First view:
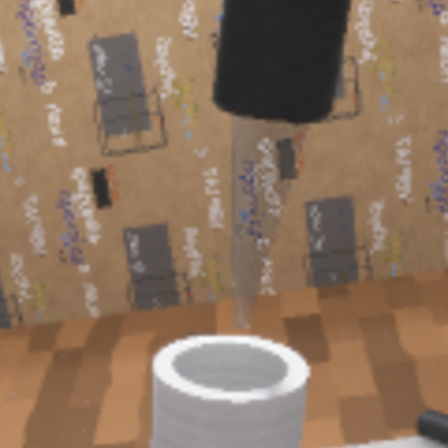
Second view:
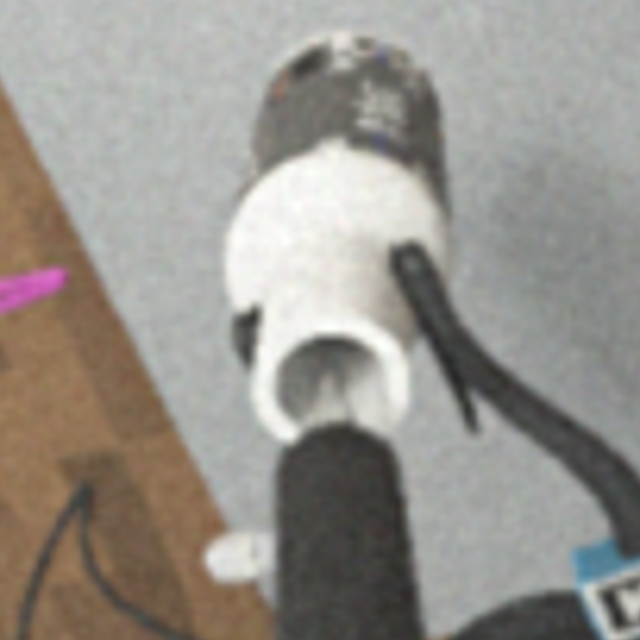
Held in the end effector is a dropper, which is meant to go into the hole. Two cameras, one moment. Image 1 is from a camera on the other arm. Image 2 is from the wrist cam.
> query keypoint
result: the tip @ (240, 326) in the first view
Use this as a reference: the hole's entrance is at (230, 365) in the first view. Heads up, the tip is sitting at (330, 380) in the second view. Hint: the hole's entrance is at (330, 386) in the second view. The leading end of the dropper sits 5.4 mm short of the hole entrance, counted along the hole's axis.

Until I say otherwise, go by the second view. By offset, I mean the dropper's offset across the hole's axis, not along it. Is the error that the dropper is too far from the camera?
No
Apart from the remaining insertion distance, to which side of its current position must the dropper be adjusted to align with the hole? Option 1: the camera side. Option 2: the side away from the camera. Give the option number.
2
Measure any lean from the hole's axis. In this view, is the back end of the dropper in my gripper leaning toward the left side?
No
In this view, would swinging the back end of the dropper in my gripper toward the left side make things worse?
No
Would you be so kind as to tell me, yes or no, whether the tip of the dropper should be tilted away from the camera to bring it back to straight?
No
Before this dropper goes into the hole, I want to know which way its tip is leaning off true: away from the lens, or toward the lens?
Away from the lens
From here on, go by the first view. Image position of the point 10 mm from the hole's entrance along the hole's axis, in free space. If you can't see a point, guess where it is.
(234, 307)
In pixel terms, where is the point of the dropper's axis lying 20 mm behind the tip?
(257, 202)
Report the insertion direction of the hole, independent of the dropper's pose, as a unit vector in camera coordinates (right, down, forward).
[0.00, 0.89, 0.46]
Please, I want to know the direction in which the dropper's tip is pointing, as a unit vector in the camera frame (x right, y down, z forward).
[-0.08, 0.89, 0.44]
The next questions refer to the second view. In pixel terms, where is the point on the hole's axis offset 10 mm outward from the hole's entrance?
(328, 415)
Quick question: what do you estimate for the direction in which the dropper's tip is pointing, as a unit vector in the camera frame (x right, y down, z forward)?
[0.05, -0.49, 0.87]
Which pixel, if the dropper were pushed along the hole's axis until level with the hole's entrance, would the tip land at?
(331, 365)
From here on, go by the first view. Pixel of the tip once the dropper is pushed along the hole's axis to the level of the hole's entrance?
(238, 357)
